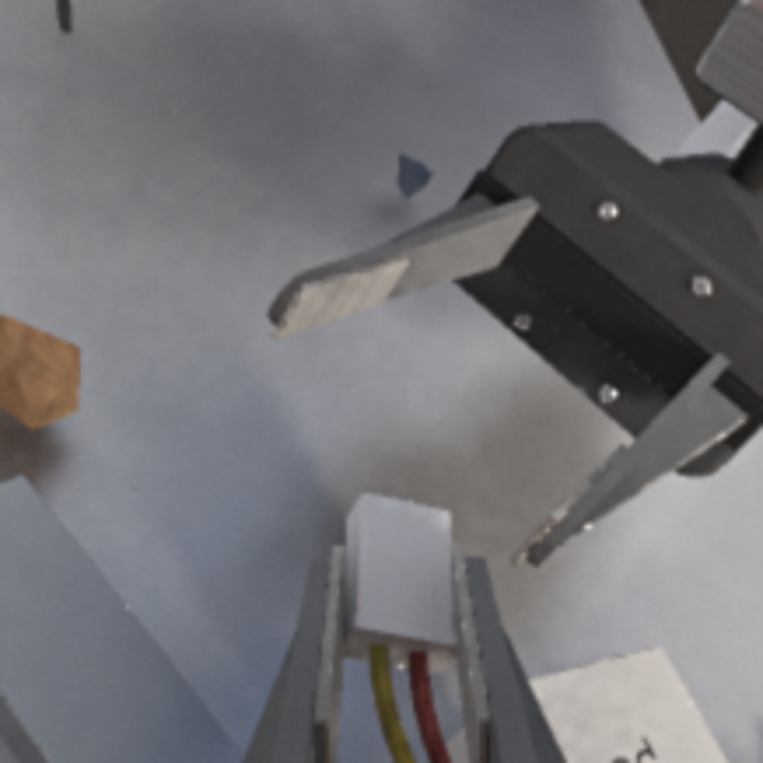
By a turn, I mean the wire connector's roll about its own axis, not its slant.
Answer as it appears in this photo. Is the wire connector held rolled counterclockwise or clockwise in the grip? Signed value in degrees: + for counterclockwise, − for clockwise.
-21.6
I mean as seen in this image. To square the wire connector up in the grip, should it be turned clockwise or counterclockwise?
Counterclockwise
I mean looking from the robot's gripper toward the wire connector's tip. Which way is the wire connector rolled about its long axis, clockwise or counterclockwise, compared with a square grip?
Clockwise
